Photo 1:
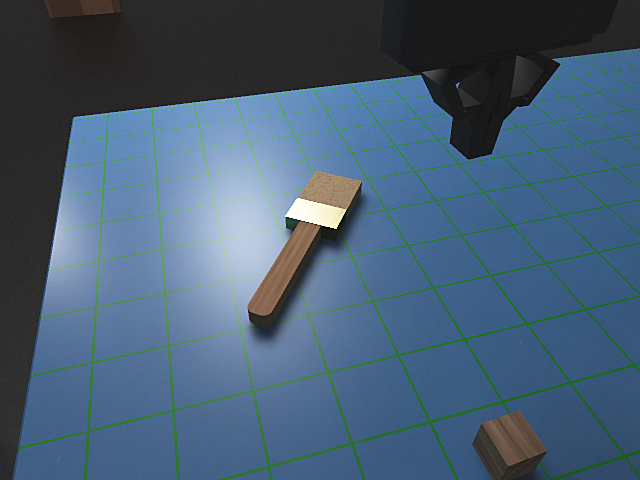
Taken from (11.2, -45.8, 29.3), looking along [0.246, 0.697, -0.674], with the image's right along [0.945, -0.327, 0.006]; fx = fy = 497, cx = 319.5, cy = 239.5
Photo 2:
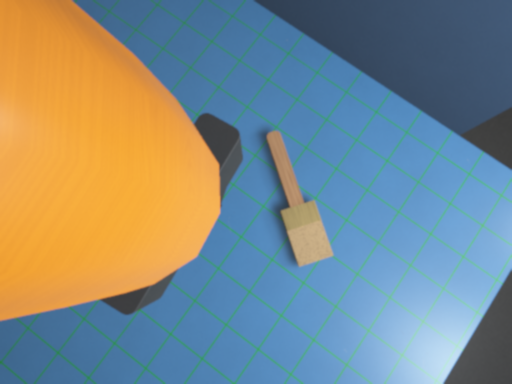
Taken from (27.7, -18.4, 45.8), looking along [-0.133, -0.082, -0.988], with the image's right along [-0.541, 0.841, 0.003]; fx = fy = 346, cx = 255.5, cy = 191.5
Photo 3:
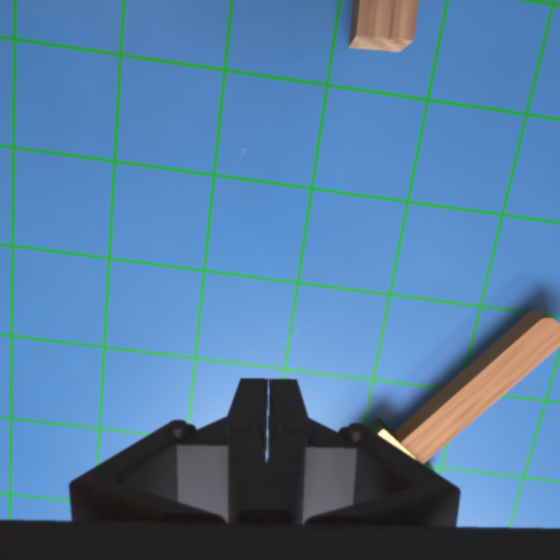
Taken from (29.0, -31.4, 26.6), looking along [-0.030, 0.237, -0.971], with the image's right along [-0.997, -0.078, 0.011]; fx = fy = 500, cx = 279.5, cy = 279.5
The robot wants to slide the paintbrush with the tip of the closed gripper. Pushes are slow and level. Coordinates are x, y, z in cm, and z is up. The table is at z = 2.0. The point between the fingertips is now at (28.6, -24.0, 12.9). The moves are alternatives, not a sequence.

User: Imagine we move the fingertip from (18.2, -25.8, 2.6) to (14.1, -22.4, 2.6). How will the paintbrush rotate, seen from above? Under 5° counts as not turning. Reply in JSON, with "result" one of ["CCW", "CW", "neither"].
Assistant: {"result": "CW"}

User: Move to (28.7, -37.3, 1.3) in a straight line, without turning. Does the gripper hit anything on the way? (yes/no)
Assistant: yes

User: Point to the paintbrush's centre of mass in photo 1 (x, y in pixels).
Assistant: (311, 227)

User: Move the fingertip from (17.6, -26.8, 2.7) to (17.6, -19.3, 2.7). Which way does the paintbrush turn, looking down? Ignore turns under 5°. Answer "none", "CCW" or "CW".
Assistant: CW

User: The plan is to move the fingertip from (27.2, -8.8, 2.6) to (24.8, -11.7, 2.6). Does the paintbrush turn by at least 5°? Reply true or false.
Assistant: false

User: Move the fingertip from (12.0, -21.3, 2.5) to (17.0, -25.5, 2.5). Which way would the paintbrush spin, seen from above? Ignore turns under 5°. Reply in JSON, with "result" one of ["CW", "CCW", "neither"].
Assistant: {"result": "CCW"}

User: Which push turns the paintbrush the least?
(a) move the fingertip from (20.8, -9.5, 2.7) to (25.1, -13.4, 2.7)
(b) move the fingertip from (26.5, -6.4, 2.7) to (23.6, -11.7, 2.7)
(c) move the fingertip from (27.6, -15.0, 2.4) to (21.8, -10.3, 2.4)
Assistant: (b)

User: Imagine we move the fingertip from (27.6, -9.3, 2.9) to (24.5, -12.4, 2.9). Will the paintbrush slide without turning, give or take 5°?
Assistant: Yes
